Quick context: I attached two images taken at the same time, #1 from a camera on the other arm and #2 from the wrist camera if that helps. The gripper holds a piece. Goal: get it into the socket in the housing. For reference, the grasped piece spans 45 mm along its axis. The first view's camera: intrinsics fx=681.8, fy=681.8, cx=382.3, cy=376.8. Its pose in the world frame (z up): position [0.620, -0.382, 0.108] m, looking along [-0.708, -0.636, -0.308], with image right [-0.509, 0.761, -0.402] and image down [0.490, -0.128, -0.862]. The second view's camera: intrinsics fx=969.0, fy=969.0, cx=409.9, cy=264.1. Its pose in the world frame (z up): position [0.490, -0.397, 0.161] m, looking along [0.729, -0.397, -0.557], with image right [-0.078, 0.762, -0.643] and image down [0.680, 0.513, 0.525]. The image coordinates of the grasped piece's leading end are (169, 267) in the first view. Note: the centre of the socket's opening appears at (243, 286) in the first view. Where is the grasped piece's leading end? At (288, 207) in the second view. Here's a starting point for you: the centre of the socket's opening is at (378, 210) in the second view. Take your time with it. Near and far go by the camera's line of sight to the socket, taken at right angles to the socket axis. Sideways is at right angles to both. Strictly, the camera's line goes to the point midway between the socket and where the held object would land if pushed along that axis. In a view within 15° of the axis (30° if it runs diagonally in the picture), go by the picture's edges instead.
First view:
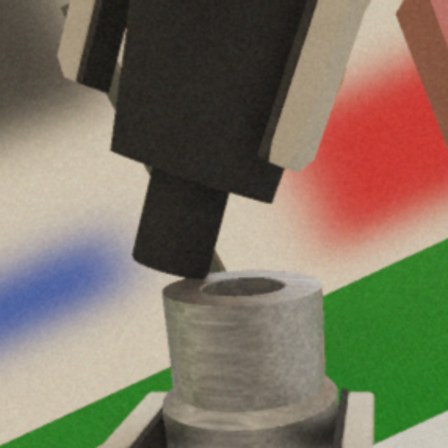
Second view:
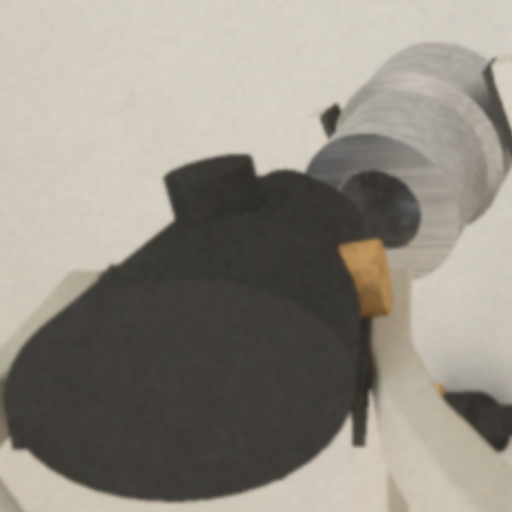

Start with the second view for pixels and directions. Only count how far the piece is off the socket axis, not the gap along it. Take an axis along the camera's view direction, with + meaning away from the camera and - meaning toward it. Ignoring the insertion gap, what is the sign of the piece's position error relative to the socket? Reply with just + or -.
+
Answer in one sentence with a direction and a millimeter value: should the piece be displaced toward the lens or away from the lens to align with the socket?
It should be displaced 6.4 mm toward the lens.
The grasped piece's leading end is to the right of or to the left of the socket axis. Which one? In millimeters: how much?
Left, 8.1 mm
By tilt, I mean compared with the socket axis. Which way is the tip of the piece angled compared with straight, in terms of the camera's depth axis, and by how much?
Away from the camera, 19°
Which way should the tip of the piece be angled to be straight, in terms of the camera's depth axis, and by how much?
Toward the camera, 19°
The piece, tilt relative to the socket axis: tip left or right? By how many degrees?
Left, 5°
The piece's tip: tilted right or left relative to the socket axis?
Left
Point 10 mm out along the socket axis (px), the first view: (237, 200)
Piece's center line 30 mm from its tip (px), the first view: (232, 15)
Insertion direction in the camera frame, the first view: [0.00, 0.94, 0.35]
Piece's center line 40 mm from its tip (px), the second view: (196, 363)
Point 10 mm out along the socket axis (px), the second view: (345, 256)
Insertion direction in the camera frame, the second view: [0.31, -0.51, 0.80]
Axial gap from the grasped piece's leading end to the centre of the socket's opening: 1.6 mm
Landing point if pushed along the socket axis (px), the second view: (294, 200)
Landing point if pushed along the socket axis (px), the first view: (171, 280)
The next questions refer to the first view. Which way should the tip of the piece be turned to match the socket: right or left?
Right
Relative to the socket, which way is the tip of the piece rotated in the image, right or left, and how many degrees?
Left, 19 degrees
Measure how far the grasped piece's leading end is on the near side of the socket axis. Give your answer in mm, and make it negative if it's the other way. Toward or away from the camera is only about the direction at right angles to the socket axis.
-5.8
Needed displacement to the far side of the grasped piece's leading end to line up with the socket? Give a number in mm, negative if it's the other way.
-5.8
